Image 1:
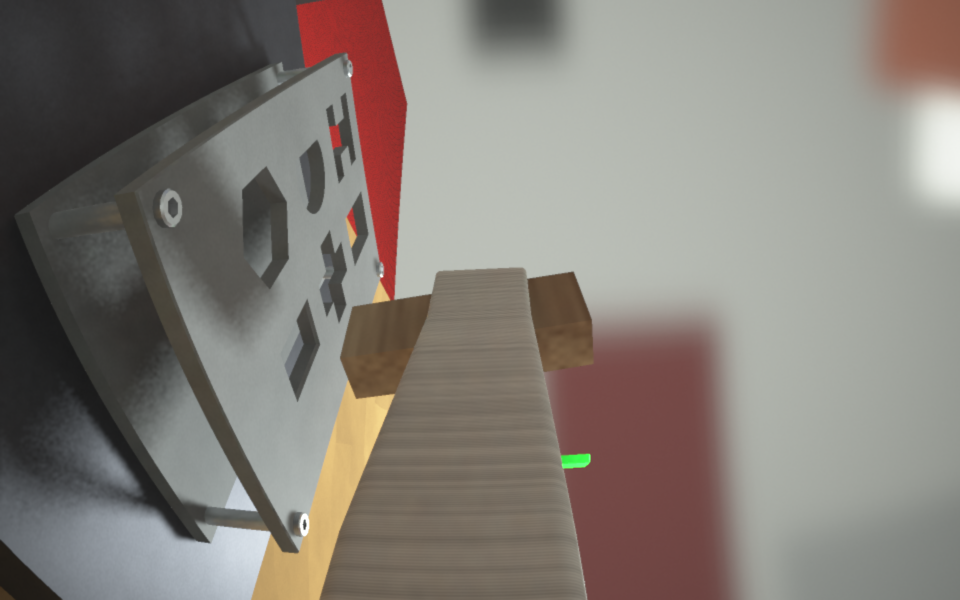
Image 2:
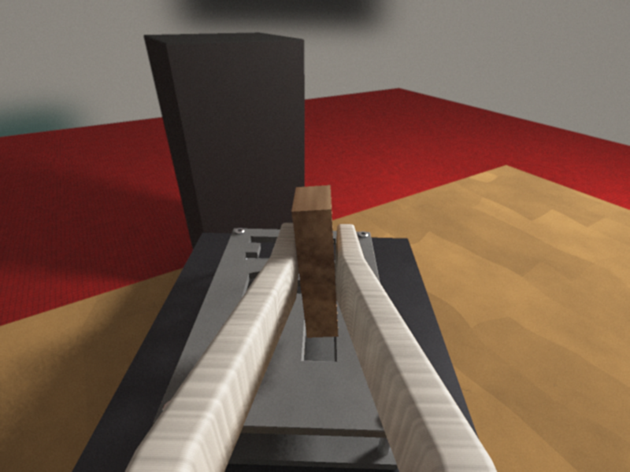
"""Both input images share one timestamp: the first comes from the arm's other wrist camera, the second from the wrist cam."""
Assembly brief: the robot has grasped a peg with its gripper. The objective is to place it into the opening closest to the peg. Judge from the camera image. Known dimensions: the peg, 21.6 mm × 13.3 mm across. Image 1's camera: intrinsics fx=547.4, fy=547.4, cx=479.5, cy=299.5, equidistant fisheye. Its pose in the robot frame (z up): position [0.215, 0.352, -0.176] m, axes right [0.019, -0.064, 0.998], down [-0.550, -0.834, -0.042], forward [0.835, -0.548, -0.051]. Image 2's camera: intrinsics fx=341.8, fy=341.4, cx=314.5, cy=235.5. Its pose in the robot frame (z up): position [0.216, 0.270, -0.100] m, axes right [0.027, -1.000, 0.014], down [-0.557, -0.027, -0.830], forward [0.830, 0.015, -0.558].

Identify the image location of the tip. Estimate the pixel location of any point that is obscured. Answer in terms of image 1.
[353, 351]

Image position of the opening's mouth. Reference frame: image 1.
[302, 348]

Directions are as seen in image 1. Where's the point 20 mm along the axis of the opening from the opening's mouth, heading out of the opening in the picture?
[375, 346]

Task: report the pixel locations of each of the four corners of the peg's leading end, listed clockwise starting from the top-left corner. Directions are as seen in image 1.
[352, 306], [365, 345], [356, 399], [339, 358]

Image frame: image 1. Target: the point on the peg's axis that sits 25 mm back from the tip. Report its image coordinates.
[449, 337]

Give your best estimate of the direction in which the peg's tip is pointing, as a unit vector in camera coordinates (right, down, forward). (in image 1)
[-0.99, 0.16, 0.04]

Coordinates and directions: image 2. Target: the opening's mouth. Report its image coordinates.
[319, 339]

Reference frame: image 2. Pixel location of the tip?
[322, 319]

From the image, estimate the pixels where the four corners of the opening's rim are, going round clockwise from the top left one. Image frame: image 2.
[305, 320], [334, 321], [335, 360], [303, 359]

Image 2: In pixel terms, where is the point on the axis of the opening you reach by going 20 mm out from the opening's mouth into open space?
[320, 309]

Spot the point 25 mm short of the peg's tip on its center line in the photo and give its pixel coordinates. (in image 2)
[318, 273]

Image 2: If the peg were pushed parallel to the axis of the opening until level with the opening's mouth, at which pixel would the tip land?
[321, 339]

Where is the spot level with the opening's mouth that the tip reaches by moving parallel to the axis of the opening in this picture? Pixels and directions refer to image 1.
[302, 352]

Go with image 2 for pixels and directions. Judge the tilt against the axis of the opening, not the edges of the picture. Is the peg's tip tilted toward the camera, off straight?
Yes.

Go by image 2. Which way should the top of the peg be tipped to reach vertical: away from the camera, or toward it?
toward

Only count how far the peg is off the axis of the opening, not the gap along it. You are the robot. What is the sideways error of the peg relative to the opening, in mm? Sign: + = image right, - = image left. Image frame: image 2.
+1.0 mm

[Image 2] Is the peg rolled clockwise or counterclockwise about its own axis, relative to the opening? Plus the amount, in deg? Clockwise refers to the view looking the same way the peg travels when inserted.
0°
